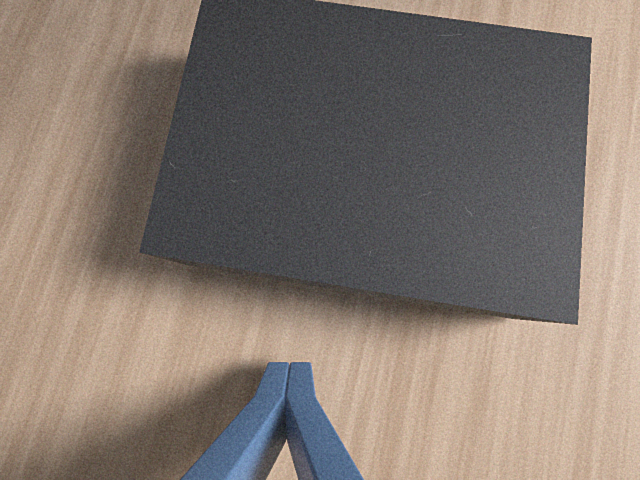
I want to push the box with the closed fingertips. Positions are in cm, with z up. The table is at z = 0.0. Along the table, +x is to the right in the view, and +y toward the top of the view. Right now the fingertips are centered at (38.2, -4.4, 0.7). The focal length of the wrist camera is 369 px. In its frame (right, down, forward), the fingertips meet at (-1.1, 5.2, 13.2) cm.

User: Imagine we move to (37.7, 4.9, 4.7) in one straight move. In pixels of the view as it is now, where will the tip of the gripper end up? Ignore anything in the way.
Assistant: (263, 84)

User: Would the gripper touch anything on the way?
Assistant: Yes.

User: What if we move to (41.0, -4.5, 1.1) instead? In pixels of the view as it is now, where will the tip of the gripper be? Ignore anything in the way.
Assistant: (369, 390)

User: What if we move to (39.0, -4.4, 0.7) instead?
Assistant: (311, 384)

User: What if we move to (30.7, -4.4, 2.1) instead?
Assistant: (57, 392)

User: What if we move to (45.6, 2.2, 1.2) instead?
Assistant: (488, 203)

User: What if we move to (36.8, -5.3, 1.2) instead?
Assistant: (248, 413)
